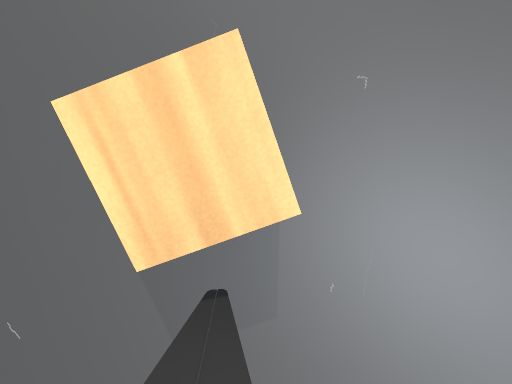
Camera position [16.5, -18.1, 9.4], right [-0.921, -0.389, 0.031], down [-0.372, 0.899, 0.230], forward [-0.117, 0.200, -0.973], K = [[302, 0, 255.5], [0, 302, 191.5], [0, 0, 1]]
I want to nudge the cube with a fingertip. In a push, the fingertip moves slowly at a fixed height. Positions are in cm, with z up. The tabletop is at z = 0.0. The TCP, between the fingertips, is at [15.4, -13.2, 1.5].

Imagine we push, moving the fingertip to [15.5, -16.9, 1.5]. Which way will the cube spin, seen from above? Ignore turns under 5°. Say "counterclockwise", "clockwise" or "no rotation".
counterclockwise

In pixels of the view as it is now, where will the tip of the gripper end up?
[264, 179]

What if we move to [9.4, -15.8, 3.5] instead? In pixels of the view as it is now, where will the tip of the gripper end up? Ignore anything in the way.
[493, 336]

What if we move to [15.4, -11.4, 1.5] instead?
[193, 343]
